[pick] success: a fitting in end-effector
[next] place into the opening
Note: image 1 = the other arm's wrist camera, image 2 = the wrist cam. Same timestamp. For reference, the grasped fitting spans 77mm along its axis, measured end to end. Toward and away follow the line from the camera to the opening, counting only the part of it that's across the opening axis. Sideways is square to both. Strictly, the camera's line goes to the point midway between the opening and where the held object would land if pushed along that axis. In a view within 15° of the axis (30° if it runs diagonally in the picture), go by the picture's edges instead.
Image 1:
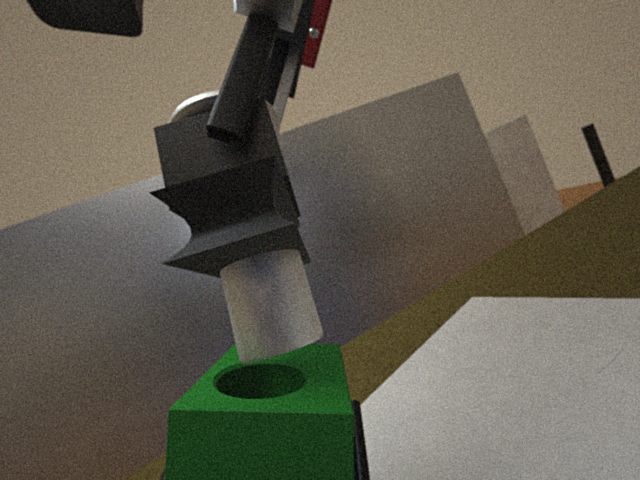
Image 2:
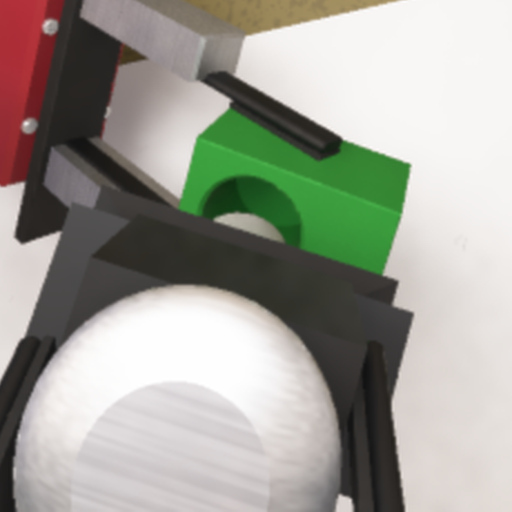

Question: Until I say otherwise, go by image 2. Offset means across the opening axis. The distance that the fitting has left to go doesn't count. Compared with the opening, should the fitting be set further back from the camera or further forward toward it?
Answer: Further forward

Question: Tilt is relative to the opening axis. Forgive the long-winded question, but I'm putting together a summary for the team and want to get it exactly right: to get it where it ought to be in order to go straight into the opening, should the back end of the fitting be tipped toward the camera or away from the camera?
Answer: Away

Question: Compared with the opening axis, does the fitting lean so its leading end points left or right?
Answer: Left

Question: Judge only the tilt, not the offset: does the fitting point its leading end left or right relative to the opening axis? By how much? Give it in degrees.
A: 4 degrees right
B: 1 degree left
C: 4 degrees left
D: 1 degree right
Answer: C
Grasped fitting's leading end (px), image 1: [283, 349]
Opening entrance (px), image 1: [263, 376]
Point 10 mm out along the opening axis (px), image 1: [264, 338]
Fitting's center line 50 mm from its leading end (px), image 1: [242, 190]
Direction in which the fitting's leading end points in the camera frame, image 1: [0.29, 0.93, -0.23]
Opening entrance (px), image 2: [249, 229]
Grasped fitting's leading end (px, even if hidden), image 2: [238, 268]
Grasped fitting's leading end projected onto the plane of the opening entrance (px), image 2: [248, 251]
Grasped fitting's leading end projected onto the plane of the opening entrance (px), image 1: [282, 374]

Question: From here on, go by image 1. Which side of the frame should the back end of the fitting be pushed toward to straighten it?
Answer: Right

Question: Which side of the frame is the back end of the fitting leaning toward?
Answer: Left

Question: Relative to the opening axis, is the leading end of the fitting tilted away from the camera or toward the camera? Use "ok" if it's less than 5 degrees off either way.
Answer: Toward

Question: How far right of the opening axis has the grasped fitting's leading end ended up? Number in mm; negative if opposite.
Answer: 5.4
